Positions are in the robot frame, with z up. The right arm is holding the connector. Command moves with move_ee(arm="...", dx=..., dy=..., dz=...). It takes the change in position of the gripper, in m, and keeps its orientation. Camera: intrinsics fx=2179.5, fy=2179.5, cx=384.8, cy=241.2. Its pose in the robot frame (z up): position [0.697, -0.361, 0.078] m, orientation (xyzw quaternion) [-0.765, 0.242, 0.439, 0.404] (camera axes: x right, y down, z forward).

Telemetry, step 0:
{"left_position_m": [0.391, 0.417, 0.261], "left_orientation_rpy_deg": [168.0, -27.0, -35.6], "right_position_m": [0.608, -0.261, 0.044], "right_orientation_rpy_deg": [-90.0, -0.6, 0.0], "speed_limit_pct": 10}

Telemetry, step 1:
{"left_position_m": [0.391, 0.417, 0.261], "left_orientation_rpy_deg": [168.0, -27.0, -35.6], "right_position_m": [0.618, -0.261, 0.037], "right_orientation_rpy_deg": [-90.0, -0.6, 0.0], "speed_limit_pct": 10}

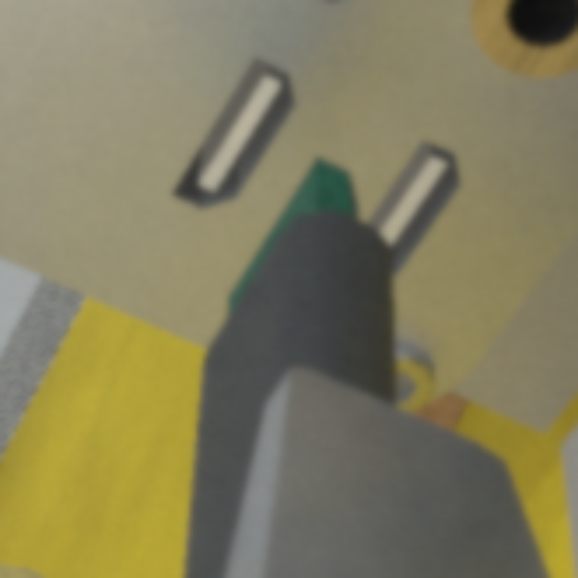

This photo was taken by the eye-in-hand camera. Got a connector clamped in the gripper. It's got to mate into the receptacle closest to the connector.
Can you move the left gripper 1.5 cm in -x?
move_ee(arm="left", dx=-0.015, dy=0.000, dz=0.000)
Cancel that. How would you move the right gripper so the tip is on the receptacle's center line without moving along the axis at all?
move_ee(arm="right", dx=-0.001, dy=0.000, dz=0.005)
